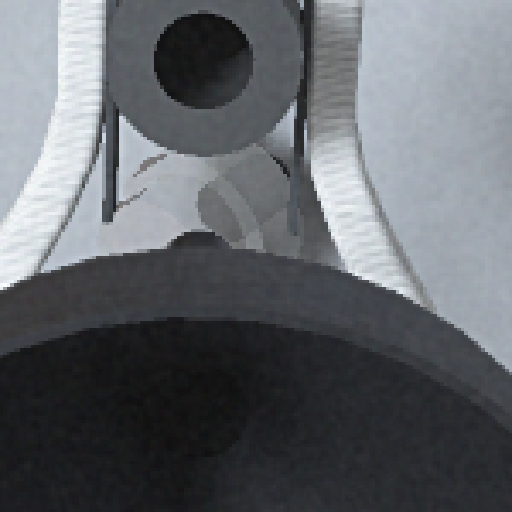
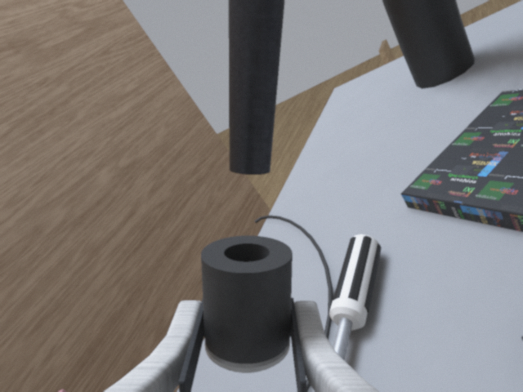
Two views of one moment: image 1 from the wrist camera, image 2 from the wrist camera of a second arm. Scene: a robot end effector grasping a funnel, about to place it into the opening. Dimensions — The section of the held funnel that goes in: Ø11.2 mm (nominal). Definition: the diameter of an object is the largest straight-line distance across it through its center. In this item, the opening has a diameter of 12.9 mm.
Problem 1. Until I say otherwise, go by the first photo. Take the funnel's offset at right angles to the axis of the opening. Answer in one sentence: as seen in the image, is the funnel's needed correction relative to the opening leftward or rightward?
Its needed correction is leftward.
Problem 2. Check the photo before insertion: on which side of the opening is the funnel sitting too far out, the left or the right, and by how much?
The right, 3.4 mm
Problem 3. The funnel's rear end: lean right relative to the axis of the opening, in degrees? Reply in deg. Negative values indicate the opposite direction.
3
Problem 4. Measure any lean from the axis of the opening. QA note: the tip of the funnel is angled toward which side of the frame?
Left
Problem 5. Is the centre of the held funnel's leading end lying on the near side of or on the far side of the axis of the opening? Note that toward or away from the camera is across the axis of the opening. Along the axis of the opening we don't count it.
Far side
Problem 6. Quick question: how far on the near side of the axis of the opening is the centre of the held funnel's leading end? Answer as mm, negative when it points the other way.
-17.3
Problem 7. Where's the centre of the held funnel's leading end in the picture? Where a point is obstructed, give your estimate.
x=198, y=267
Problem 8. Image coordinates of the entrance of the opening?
x=203, y=61
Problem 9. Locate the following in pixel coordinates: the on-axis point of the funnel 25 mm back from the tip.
x=197, y=358
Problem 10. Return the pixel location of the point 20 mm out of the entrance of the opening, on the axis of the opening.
x=195, y=103
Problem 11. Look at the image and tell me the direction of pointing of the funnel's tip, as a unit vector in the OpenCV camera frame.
[-0.02, -0.27, 0.96]
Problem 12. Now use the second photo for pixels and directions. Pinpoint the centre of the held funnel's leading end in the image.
x=249, y=170
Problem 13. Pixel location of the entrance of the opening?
x=246, y=252
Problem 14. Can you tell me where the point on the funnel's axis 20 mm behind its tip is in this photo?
x=253, y=74
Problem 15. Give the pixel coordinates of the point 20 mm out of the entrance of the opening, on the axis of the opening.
x=246, y=182
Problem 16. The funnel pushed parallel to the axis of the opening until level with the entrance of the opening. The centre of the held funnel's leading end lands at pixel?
x=250, y=282
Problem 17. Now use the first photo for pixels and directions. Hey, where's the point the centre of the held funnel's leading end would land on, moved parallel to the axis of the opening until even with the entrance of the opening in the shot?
x=208, y=191
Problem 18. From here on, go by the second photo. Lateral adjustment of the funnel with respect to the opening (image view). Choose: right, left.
Left
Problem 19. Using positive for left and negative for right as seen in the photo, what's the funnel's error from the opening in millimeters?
-0.9 mm
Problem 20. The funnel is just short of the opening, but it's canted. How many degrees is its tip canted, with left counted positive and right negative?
+3°
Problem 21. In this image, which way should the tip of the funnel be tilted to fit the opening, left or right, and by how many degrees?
Right, 3 degrees
